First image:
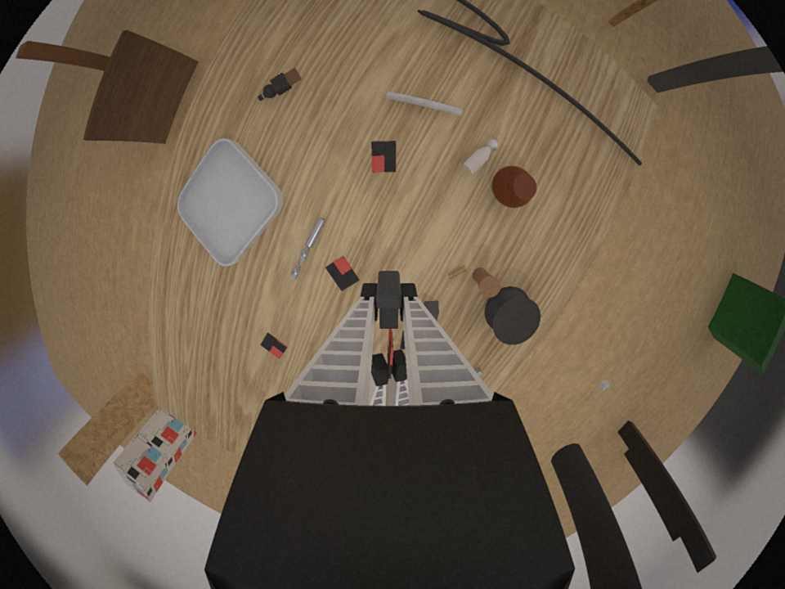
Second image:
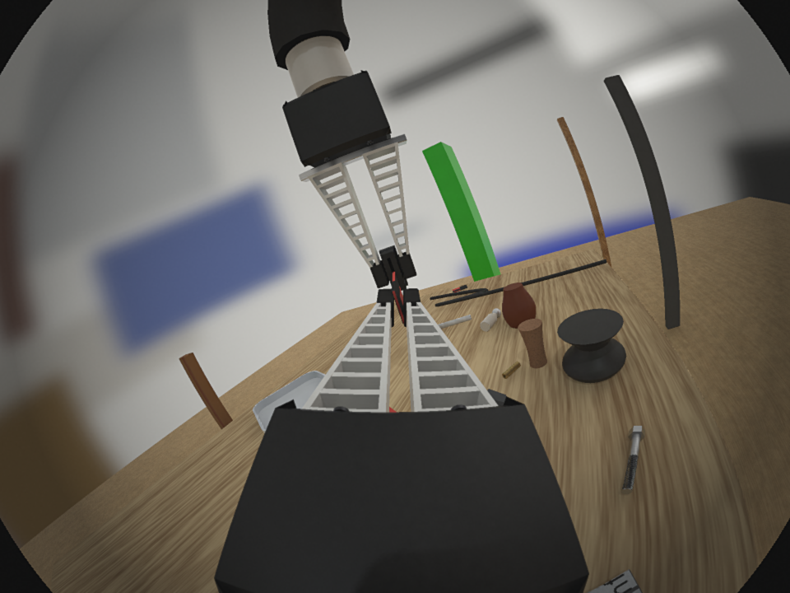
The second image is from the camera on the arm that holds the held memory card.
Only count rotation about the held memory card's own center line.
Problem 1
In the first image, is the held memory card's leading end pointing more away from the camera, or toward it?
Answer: Toward
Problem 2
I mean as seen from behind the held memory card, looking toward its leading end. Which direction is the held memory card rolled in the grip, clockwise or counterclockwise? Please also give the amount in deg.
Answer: Counterclockwise, 16 degrees
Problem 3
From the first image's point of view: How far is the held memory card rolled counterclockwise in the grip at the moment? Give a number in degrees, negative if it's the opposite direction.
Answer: -16
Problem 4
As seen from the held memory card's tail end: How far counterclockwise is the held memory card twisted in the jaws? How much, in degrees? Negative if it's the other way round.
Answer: 16
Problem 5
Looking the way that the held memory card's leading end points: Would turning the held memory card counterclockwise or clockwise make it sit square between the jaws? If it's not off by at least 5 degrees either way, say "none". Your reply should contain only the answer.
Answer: Clockwise
